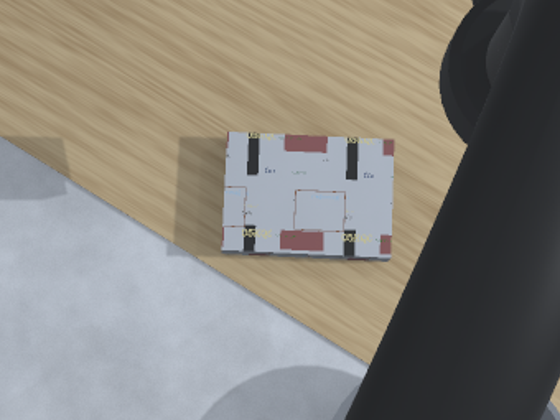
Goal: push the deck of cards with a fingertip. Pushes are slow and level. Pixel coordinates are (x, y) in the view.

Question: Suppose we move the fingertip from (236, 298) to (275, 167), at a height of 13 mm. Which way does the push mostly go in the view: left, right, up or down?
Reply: up

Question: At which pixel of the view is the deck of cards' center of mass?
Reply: (307, 196)

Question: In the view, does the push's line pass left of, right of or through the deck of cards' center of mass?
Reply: Left of it

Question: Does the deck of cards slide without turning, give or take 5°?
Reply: No
